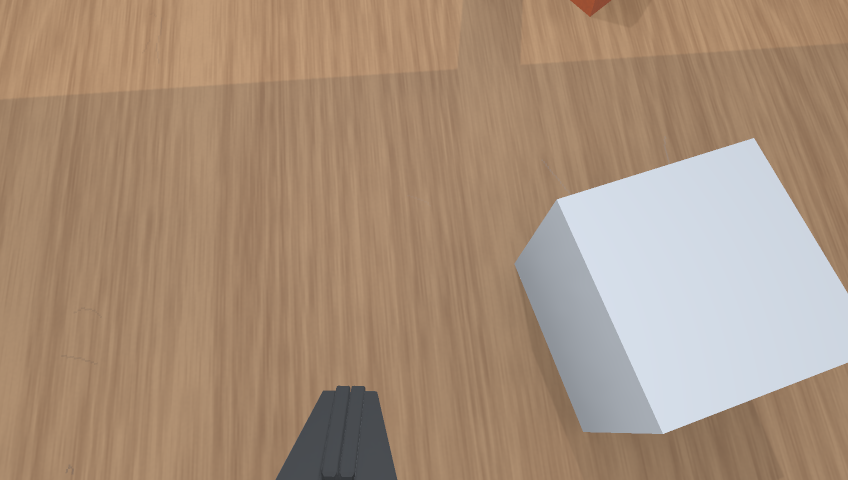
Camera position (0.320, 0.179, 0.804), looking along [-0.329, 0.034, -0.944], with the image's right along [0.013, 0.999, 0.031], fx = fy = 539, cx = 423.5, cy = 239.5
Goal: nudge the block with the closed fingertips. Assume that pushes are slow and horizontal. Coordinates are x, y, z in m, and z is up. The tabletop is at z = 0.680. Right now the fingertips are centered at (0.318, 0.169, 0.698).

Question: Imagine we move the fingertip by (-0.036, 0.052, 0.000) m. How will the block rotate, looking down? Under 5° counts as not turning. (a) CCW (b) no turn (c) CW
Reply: c
